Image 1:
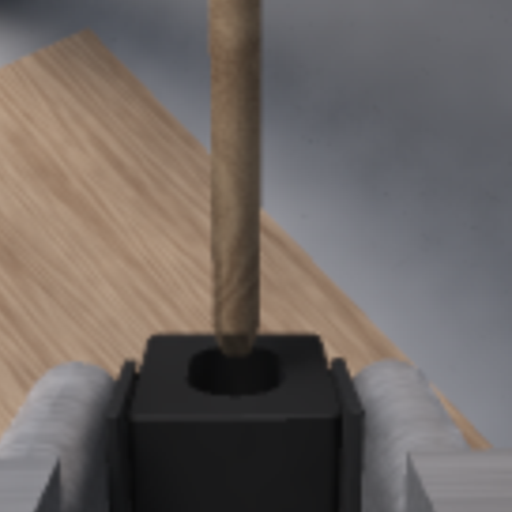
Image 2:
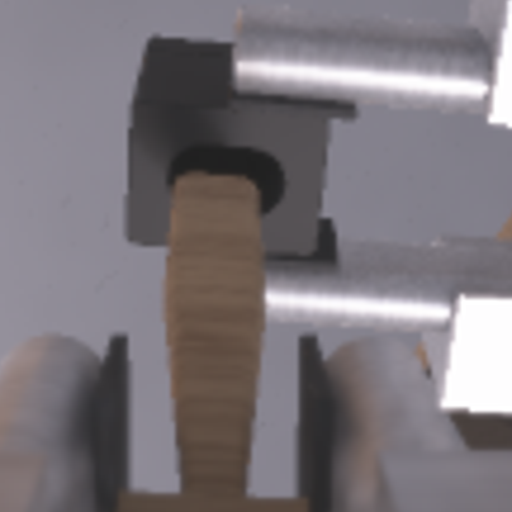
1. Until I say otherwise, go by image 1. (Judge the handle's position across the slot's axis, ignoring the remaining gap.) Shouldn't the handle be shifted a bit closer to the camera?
Yes
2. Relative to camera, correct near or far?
Near
